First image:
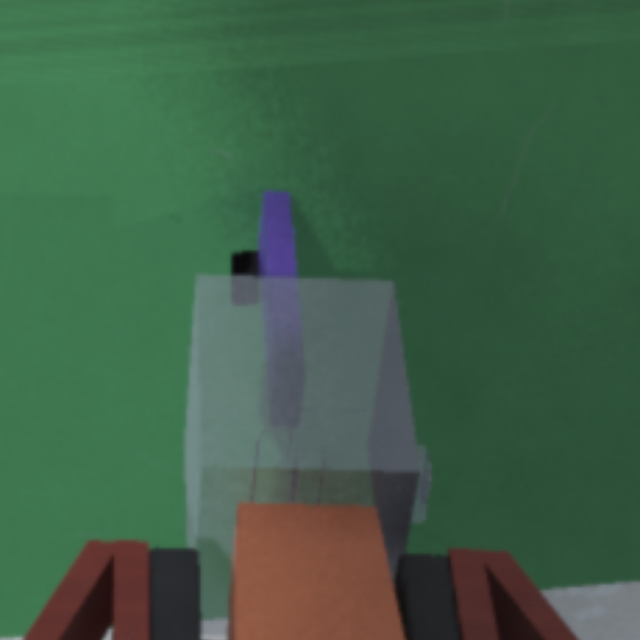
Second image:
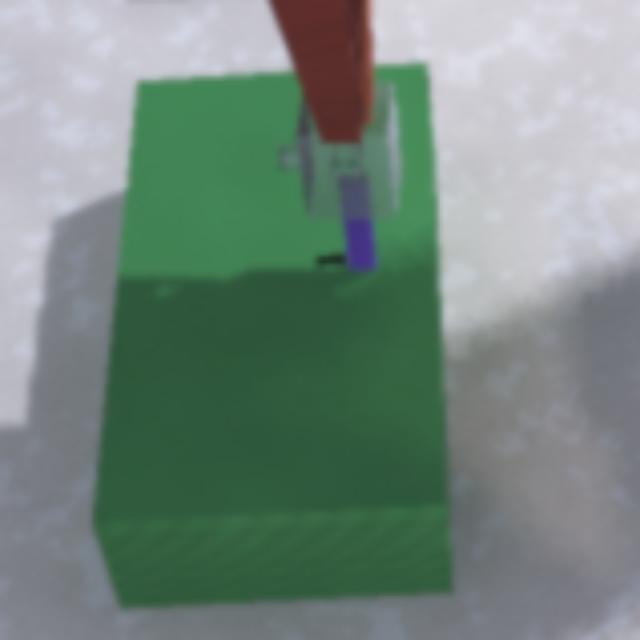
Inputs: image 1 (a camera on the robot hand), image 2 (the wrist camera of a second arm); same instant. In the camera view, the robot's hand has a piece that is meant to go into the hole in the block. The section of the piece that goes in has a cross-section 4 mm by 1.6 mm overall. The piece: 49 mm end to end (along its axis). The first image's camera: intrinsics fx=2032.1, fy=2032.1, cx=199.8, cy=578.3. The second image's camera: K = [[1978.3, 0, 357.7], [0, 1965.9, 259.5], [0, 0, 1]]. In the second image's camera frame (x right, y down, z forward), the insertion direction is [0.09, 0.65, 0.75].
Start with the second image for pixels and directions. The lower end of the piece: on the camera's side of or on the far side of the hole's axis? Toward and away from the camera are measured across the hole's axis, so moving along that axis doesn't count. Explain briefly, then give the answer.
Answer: The second image: tip at (363,265), hole at (331,259)
The first image: tip at (273,217), hole at (245,278)
Let g be the gap along the axis, d the offset away from the second image's camera, and s the offset to the right in the second image
s ≈ 4.4 mm
In the second image it looks -1.5 mm out along the axis: 0.66 g + 0.75 d - 0.01 s = -1.5
In the first image it looks 2.4 mm across the axis (right is positive): -1.0 d + 0.06 s = 2.4
Solving: g = 0.2 mm, d = -2.1 mm
Answer: Camera's side
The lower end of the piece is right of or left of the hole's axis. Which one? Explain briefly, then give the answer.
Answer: Tip at (363,265), hole at (331,259)
Gap along the axis ≈ 0.2 mm
Pushed straight in, it lands at (363,266)
Its miss has a component of 31.0 px right
Scale that way ≈ 7.05 px/mm
Offset = 31.0 / 7.05 = 4.4 mm
Answer: Right
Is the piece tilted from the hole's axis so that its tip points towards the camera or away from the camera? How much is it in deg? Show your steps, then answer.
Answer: Tip at (363,265)
20 mm back along its center line: (351,159)
If it were straight, that would be at (350,168)
The difference has a component of 9.4 px away from the camera
At about 5.33 px/mm, that's 9.4 / 5.33 = 1.8 mm
Its tail end leans asin(1.8 / 20) = 5° that way, so its tip points towards the camera
Answer: 5° towards
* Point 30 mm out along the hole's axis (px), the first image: (318,631)
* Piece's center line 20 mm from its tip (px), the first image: (291,438)
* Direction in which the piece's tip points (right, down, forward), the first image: [-0.02, -0.72, 0.70]
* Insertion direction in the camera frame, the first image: [-0.11, -0.71, 0.69]
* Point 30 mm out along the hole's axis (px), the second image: (309,110)
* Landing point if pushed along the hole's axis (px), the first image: (273,215)
